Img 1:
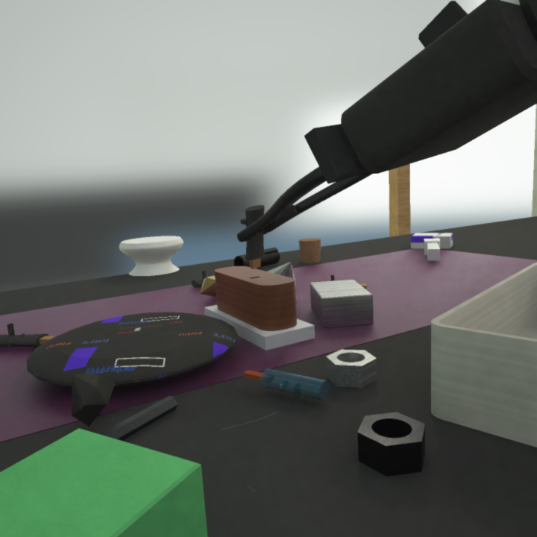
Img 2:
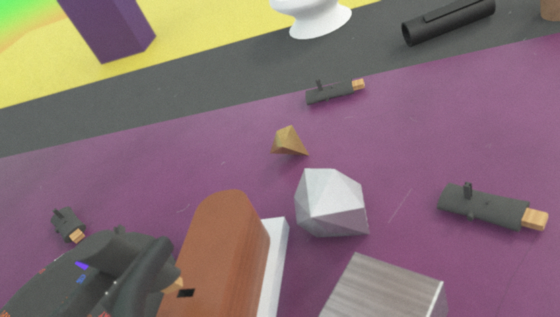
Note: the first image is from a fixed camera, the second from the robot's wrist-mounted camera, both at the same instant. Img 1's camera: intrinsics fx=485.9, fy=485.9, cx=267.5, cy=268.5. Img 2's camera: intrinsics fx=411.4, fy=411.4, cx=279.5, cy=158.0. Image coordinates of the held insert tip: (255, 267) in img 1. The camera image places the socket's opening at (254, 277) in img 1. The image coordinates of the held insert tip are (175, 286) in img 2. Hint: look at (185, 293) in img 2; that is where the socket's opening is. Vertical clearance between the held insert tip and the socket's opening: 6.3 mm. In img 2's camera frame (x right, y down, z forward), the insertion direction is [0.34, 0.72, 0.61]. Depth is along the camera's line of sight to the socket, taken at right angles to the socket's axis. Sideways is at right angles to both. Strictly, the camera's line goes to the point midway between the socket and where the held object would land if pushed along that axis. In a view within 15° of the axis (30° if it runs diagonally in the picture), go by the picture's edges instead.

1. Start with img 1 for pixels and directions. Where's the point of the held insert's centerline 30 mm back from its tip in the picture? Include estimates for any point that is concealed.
(255, 218)
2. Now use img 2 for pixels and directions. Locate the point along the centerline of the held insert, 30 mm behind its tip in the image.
(109, 253)
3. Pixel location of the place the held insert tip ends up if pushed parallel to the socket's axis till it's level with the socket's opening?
(184, 296)
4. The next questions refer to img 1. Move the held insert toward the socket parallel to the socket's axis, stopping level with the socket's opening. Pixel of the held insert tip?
(255, 277)
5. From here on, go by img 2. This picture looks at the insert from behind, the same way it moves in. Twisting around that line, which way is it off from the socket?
Counterclockwise.
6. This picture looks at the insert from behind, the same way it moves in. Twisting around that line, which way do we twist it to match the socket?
Clockwise.
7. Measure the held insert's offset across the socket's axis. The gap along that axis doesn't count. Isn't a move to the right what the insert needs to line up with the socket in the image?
Yes
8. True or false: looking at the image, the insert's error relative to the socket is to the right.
False
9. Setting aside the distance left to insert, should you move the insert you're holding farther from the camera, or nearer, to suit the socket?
Farther
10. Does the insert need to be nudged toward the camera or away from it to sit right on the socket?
Away from it
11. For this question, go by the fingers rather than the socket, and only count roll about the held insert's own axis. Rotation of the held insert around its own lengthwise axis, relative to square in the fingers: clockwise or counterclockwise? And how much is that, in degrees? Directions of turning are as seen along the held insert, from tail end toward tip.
0°
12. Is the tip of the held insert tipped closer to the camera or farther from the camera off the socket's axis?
Farther
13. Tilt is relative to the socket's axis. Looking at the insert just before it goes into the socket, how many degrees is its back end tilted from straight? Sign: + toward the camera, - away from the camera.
+6°
